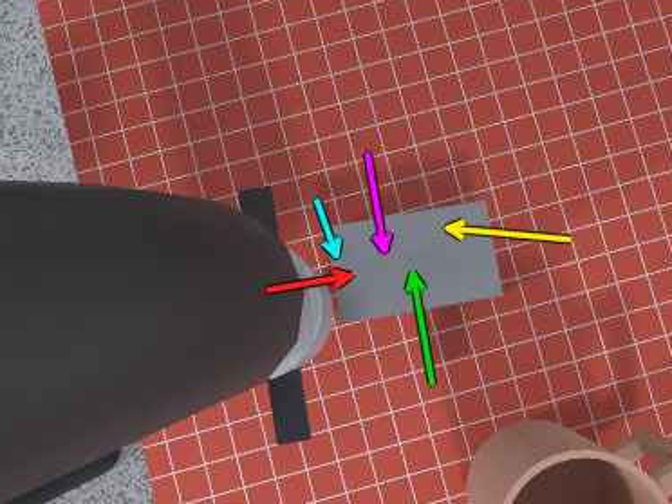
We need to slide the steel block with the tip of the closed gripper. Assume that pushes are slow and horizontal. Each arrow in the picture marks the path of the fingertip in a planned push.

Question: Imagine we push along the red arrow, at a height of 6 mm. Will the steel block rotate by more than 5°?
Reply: No
